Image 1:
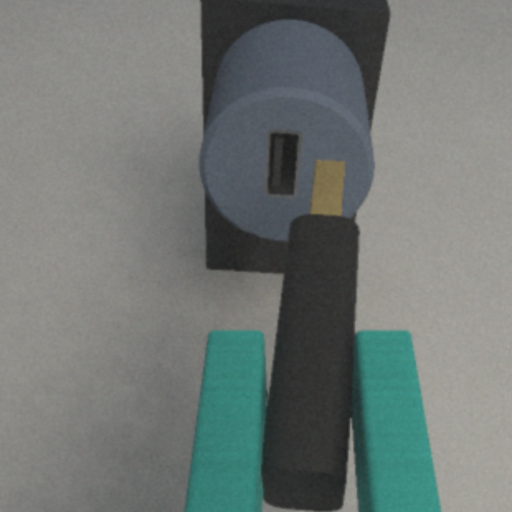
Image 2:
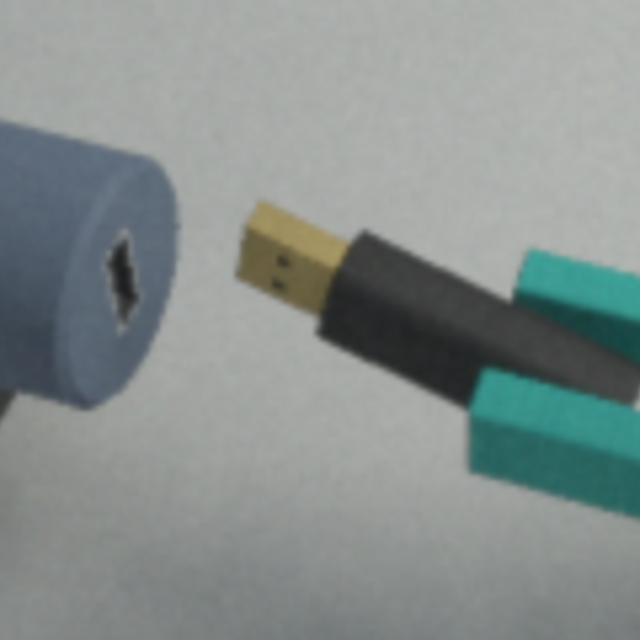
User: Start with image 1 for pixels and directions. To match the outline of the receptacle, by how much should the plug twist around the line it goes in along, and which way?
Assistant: Clockwise, 4°.
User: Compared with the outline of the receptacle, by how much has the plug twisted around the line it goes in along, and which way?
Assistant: Anticlockwise, 4°.
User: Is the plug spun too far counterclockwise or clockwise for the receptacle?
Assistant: Counterclockwise
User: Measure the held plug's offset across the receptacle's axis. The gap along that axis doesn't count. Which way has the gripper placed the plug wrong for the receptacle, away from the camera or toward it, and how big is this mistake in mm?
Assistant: Toward the camera, 3.8 mm.
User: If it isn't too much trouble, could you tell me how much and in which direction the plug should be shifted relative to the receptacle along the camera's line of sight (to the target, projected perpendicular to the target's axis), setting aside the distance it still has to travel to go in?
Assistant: 3.8 mm away from the camera
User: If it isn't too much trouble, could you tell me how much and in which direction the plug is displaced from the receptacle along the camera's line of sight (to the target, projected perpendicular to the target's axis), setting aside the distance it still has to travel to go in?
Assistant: 3.8 mm toward the camera
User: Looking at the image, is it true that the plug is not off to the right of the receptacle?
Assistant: No
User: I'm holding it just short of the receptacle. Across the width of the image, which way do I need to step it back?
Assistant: To the left.
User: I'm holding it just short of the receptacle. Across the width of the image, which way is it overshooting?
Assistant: To the right.
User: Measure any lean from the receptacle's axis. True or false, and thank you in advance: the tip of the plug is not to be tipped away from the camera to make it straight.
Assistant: False
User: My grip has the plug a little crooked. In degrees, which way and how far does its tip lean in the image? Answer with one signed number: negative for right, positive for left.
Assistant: -5°
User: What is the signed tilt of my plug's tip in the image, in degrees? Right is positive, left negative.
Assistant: 5°
